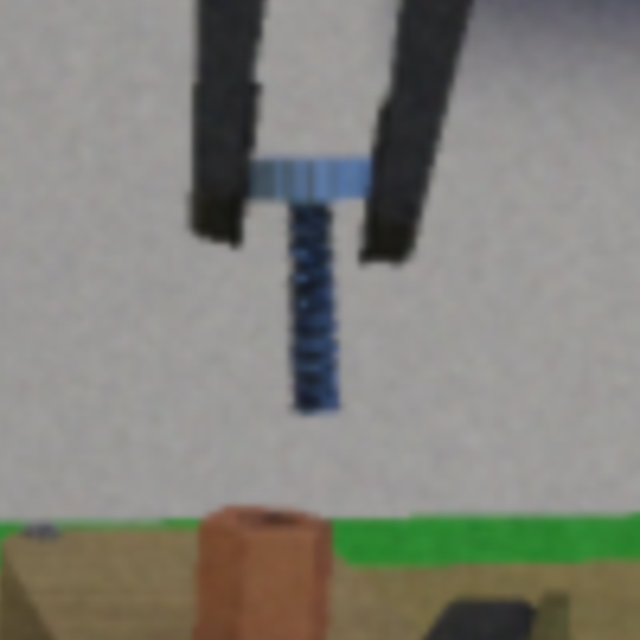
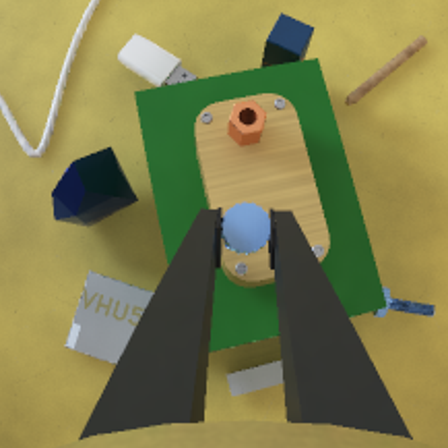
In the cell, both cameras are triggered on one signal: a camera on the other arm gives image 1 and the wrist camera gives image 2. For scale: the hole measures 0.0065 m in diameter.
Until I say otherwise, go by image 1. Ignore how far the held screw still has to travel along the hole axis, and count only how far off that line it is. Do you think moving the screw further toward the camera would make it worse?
No
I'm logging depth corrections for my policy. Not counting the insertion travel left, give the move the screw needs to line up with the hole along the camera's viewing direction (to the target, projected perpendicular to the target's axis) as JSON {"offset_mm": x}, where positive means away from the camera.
{"offset_mm": -44.9}
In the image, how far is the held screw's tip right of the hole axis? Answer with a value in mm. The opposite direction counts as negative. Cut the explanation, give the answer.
4.4
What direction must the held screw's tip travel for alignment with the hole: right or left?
Left
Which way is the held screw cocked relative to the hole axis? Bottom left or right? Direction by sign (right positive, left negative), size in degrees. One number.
6
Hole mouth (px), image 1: [267, 518]
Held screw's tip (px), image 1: [315, 411]
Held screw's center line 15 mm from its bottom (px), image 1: [311, 280]
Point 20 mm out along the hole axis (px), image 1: [280, 315]
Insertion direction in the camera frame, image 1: [-0.10, 0.98, 0.16]
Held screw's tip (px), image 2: [232, 241]
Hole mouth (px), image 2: [247, 116]
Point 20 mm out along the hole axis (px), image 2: [251, 93]
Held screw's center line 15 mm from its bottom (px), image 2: [239, 234]
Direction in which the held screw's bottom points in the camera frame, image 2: [-0.24, 0.21, 0.95]
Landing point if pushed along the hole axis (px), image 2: [232, 243]
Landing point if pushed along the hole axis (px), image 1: [313, 442]
